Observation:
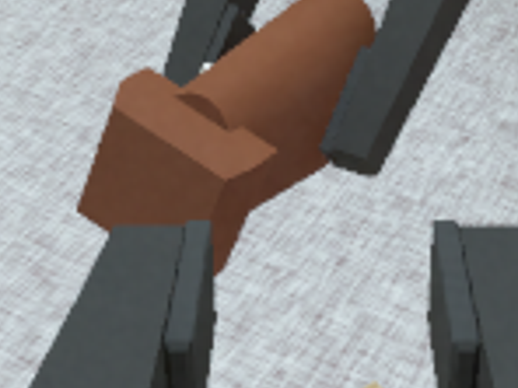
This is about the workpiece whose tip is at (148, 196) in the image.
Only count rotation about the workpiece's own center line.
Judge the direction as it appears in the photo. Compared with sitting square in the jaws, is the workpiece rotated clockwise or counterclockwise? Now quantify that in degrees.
14.9° clockwise

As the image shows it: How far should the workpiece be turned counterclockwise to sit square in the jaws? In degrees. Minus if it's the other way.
14.9

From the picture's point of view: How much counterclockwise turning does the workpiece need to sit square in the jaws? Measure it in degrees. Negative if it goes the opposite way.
14.9

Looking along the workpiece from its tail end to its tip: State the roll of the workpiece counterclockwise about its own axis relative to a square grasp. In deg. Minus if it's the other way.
14.9
